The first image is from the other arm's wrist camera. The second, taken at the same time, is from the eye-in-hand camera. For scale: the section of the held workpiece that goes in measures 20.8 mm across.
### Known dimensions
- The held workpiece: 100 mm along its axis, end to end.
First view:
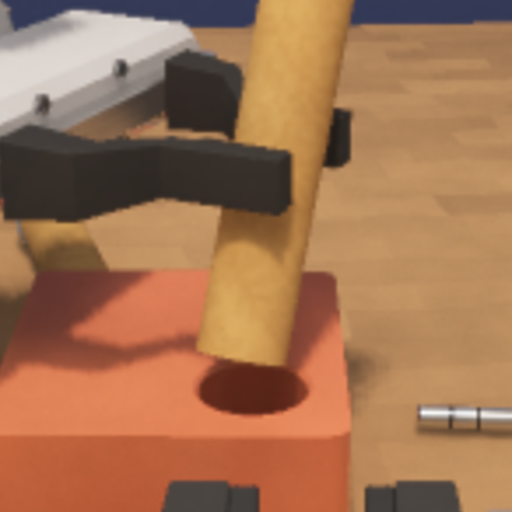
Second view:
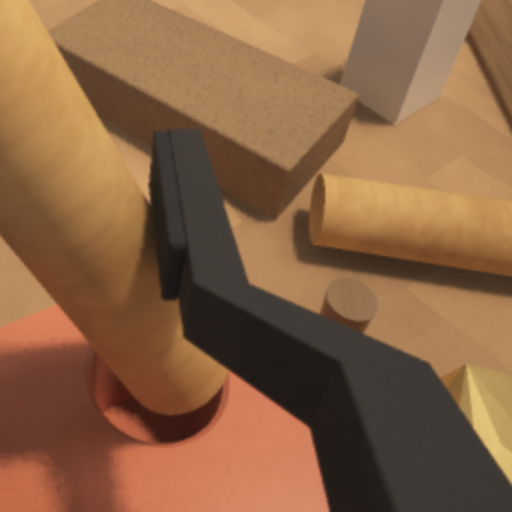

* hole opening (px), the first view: (252, 385)

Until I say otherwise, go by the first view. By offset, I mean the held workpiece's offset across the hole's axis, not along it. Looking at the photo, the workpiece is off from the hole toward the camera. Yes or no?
Yes

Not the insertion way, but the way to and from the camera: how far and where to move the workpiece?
2 mm farther from the camera
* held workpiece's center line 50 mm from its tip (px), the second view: (58, 190)

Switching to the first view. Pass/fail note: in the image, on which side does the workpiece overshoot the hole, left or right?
Left

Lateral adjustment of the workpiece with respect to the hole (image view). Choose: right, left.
Right
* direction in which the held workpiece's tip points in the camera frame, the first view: [-0.18, 0.98, 0.08]
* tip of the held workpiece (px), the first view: (240, 357)
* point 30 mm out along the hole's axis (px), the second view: (169, 279)
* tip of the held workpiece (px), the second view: (175, 357)
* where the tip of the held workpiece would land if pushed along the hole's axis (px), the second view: (171, 380)
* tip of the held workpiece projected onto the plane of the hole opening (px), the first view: (241, 389)

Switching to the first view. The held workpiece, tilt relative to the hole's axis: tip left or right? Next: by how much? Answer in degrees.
left, 11°
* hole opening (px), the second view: (156, 372)

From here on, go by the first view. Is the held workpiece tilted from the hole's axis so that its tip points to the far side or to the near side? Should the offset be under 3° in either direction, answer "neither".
near side
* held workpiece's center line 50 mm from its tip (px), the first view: (280, 141)

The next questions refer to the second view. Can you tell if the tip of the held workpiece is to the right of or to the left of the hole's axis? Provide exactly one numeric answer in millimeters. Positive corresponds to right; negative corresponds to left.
3

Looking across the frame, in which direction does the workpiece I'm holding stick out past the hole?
To the right.
